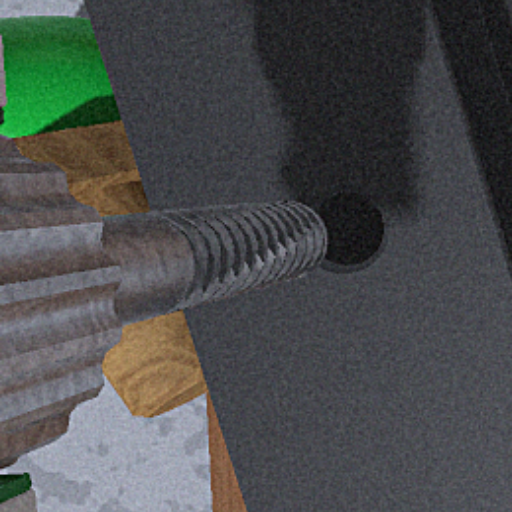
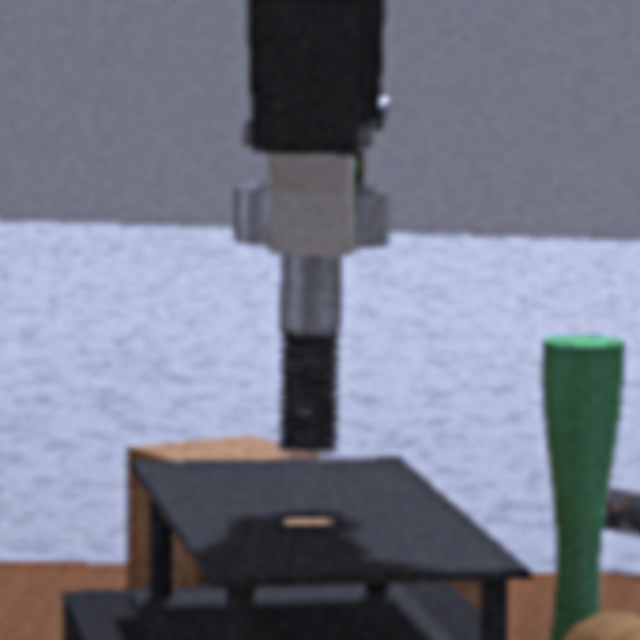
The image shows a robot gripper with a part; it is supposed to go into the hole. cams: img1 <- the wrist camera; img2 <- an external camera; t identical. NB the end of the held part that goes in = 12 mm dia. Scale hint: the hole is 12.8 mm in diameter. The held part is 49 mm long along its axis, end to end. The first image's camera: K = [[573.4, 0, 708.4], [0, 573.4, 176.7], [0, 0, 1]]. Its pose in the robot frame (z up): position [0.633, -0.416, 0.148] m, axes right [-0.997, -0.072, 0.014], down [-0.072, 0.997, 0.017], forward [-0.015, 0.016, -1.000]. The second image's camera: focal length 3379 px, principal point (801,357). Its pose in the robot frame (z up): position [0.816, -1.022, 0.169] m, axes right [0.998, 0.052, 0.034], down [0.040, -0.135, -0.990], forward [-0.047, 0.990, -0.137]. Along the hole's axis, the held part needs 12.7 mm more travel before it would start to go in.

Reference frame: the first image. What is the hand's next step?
It's lined up and straight, so slide it straight in.
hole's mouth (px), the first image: (343,229)
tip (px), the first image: (290,239)
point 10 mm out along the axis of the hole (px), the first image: (303,236)
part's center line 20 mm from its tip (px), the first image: (165,261)
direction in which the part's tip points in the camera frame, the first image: [-0.01, -0.02, 1.00]
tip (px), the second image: (308,449)
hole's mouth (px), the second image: (306,516)
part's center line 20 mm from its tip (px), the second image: (309,344)
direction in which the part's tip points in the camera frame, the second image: [-0.04, 0.99, 0.13]
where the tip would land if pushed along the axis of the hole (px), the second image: (307,516)
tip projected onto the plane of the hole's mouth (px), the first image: (343,230)
